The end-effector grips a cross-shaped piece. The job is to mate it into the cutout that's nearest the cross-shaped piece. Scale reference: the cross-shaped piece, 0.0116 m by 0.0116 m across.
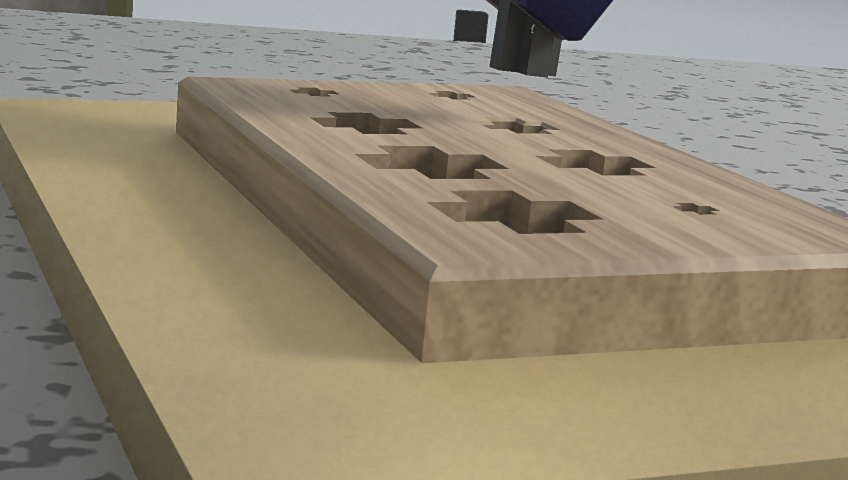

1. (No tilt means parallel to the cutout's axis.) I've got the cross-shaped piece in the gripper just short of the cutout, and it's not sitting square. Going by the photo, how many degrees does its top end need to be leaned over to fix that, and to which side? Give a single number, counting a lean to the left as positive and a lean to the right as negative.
3°
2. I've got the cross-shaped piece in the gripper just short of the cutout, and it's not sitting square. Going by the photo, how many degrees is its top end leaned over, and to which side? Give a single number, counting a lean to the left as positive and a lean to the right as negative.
-3°
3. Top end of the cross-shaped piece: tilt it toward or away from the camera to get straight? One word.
toward
